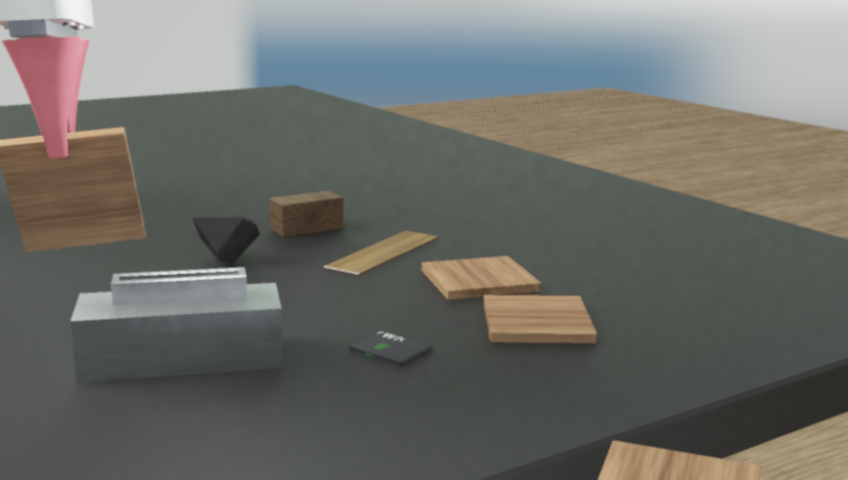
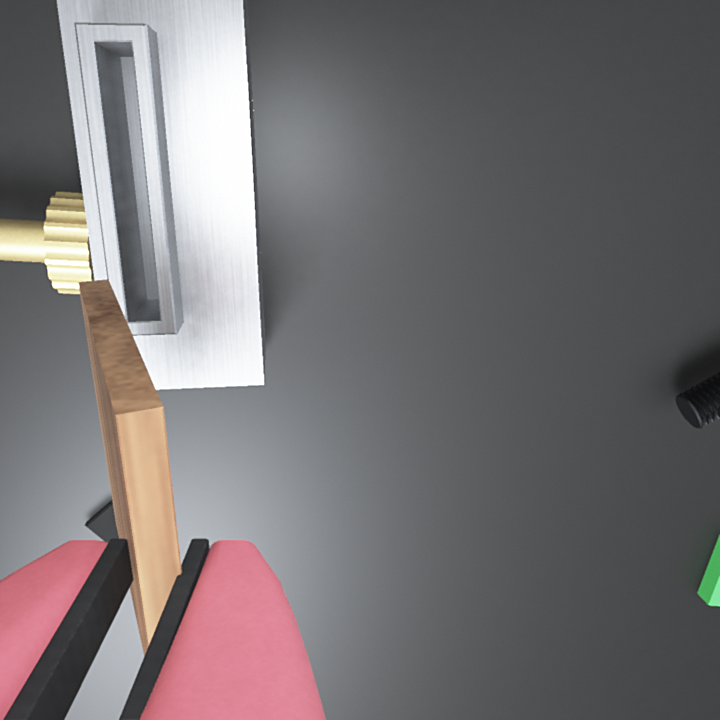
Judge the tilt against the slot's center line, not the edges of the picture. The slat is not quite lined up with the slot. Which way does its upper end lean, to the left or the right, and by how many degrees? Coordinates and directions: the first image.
To the left, 6.4°
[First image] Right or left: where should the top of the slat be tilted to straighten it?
right
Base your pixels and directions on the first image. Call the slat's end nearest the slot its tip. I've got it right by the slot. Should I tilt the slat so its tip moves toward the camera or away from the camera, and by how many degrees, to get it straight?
Tip toward the camera, 18.3°
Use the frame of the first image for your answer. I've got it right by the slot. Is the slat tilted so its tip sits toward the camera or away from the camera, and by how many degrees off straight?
Tip away from the camera, 18.3°
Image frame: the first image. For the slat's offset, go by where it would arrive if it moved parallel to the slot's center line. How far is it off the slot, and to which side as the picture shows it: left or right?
39.4 mm to the left
